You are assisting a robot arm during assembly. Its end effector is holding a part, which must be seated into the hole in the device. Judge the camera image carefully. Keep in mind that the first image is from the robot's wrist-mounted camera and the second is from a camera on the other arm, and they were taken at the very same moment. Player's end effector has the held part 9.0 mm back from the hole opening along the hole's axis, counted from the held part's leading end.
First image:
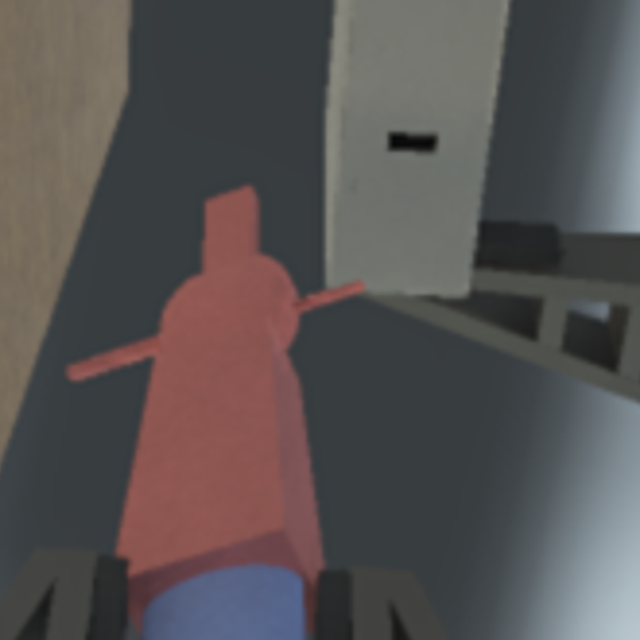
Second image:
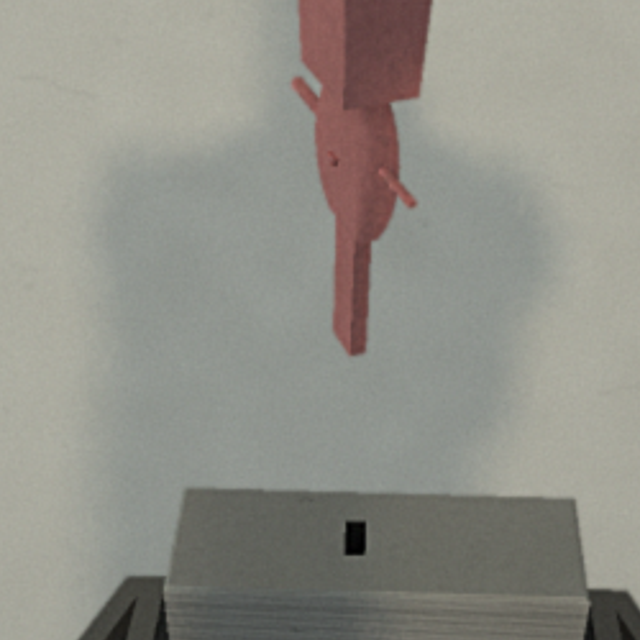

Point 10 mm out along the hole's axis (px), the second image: (356, 442)
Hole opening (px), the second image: (355, 538)
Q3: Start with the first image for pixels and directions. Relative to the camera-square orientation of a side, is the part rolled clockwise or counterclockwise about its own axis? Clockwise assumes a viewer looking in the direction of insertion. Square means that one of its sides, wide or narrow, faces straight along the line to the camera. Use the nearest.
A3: Counterclockwise
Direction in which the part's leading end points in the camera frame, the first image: [0.05, -0.57, 0.82]
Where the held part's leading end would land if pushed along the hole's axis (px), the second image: (348, 426)
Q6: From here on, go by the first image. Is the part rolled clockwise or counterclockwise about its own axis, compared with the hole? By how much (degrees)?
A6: 25° counterclockwise
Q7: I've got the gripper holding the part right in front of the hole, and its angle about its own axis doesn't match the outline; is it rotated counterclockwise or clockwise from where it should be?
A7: It's rotated 25° counterclockwise from where it should be.
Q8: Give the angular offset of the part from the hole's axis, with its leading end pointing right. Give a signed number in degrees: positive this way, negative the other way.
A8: -1
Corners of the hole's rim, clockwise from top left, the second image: (345, 520), (366, 521), (365, 556), (343, 555)
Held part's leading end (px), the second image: (349, 343)
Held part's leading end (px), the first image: (232, 200)
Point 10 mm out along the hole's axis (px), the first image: (417, 204)
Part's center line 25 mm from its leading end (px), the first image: (227, 378)
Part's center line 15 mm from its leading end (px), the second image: (355, 184)
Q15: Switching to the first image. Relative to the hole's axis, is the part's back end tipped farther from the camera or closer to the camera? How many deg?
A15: 1° closer
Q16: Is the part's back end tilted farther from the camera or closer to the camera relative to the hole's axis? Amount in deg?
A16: 1° closer
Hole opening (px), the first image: (412, 142)
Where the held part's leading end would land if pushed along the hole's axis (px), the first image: (236, 144)
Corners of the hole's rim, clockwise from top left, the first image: (388, 131), (438, 134), (436, 153), (386, 150)
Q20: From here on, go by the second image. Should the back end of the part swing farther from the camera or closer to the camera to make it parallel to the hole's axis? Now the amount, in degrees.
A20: 1° farther
